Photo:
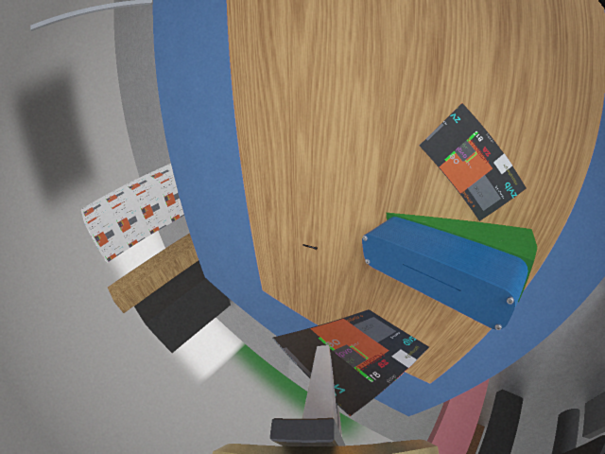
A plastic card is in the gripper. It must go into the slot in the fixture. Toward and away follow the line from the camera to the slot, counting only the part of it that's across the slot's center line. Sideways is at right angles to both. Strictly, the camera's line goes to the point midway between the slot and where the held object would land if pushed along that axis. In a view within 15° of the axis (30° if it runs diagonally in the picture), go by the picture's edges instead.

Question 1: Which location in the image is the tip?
(397, 327)
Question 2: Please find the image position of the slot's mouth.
(430, 276)
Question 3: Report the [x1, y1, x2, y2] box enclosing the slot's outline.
[404, 264, 459, 290]
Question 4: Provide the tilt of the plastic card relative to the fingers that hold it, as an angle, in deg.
55.8°
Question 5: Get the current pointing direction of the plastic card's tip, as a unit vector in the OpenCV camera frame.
[0.76, 0.06, 0.64]
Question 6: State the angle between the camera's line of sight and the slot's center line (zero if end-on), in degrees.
47.5°
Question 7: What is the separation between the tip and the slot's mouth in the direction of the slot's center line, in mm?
44.2 mm
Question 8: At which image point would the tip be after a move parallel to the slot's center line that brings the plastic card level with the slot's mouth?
(432, 292)
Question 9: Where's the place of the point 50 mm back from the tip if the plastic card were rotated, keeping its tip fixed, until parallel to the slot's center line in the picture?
(343, 374)
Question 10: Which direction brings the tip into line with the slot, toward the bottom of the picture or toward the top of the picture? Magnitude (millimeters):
up, 9.5 mm
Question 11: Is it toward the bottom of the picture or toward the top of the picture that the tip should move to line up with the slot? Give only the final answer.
up
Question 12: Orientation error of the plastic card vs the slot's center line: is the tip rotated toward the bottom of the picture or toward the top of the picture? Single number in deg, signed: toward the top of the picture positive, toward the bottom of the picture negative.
-7.4
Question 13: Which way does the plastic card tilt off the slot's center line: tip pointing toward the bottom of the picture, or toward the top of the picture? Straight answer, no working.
down
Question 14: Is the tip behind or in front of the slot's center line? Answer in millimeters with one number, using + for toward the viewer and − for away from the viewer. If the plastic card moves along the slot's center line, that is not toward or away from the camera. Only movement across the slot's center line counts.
-11.6
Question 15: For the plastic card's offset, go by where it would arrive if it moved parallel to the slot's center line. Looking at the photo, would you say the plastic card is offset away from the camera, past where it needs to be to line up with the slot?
Yes
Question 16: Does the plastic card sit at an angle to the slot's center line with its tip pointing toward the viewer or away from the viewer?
away
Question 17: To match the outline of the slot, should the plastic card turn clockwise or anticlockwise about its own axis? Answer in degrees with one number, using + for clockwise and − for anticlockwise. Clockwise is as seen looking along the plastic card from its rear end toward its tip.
-3.9
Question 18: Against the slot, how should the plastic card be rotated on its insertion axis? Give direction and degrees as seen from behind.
Anticlockwise 3.9°
